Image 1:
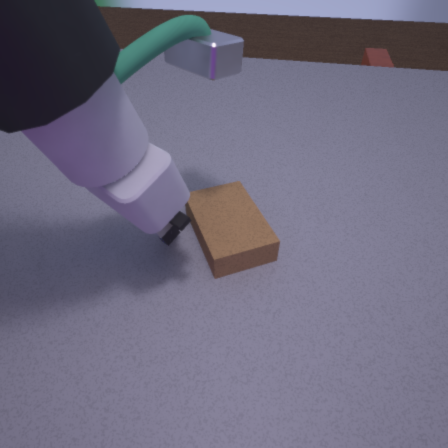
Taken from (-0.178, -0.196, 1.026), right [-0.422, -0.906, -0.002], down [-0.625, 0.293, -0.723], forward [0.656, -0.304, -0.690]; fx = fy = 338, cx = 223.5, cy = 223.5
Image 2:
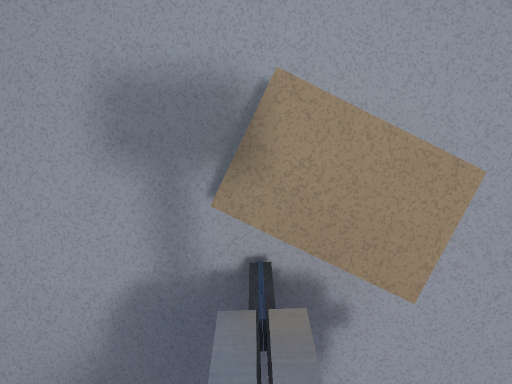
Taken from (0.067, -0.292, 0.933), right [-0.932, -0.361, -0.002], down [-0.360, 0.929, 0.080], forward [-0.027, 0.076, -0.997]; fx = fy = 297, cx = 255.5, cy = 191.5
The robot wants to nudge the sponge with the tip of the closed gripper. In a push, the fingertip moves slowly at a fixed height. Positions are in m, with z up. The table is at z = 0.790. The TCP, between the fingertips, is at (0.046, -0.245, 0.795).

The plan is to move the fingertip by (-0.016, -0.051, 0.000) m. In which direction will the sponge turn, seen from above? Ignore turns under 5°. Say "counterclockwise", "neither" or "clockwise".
neither

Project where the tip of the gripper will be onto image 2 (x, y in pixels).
(332, 188)

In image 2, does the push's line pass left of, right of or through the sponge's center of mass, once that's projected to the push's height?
Through it
